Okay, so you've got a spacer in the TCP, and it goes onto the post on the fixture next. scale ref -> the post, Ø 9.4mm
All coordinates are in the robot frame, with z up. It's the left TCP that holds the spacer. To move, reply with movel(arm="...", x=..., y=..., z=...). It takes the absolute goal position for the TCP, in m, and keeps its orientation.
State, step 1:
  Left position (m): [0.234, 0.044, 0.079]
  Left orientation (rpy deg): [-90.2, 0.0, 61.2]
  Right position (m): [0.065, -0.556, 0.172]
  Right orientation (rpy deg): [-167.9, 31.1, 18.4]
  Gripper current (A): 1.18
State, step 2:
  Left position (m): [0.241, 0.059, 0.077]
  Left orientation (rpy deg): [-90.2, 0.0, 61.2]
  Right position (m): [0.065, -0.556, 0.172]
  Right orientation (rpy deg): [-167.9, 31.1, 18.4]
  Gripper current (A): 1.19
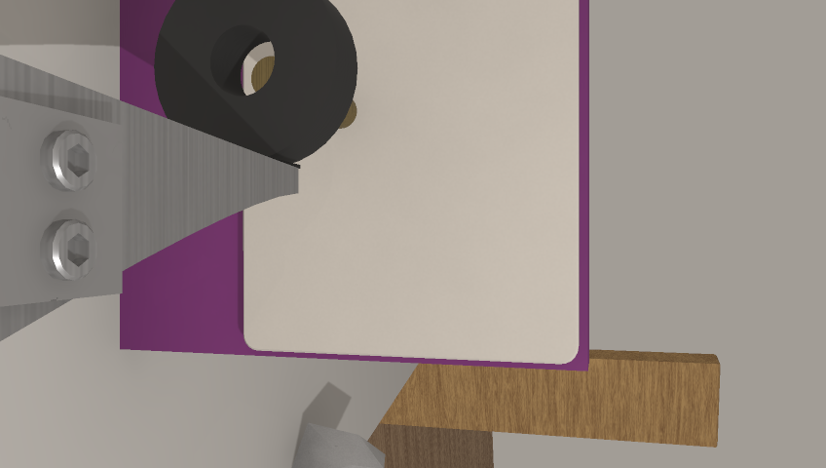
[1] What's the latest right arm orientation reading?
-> [-167.9, 31.1, 18.4]
